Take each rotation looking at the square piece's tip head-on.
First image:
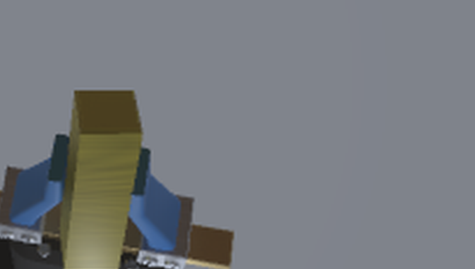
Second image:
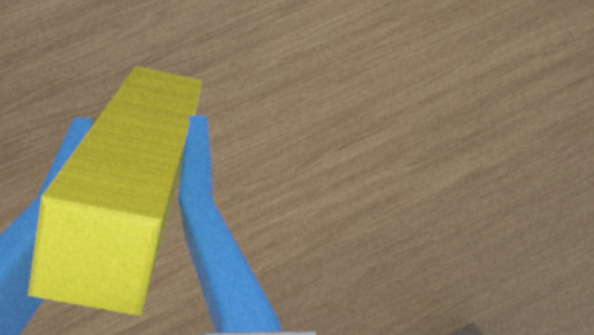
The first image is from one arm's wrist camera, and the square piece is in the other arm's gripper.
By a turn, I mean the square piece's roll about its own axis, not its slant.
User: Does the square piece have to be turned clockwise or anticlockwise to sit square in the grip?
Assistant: clockwise

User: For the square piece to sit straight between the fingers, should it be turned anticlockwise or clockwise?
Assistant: clockwise
